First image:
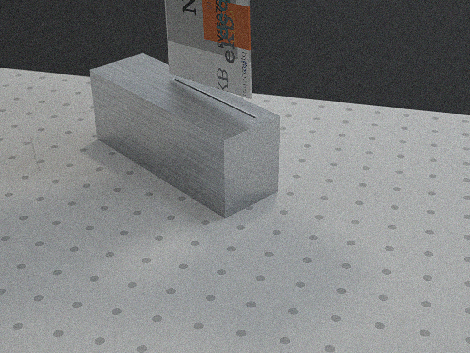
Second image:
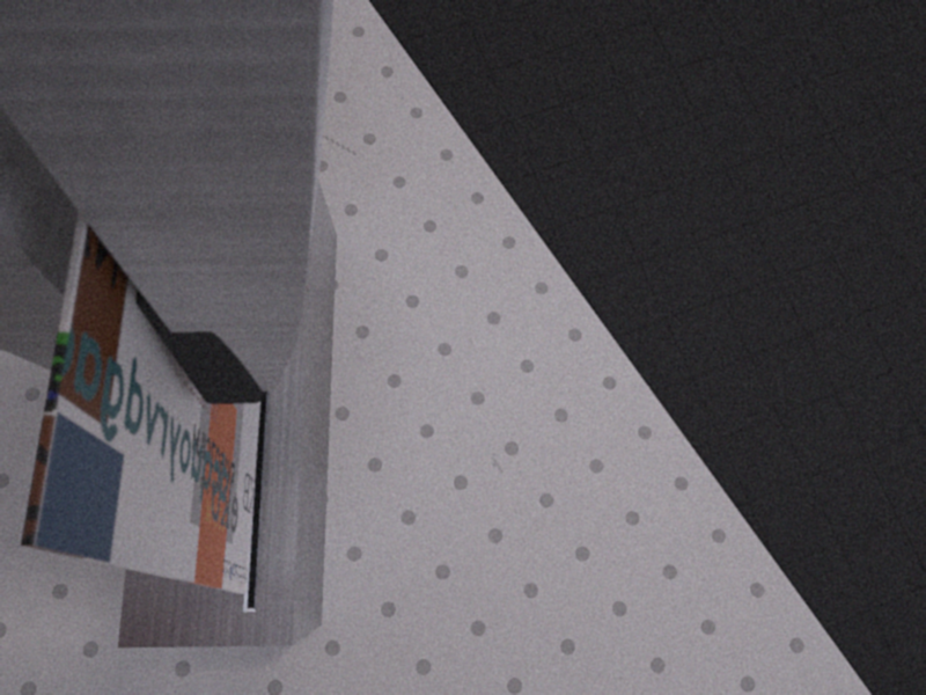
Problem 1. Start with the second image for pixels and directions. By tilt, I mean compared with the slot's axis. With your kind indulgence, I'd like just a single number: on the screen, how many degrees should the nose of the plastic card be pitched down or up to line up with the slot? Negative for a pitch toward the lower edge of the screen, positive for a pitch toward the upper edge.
+5.6°

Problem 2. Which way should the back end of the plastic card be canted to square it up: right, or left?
It should be canted left.

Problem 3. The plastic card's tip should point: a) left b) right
b

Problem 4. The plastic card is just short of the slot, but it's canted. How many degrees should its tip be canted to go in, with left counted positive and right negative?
-3.3°

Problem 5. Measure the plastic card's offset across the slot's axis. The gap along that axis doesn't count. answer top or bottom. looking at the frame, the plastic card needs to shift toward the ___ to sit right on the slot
bottom

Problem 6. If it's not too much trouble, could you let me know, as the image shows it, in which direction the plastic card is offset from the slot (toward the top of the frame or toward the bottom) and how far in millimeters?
Toward the top of the frame, 2.7 mm

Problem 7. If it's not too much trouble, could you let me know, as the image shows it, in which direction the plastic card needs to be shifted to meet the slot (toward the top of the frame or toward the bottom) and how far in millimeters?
Toward the bottom of the frame, 2.7 mm
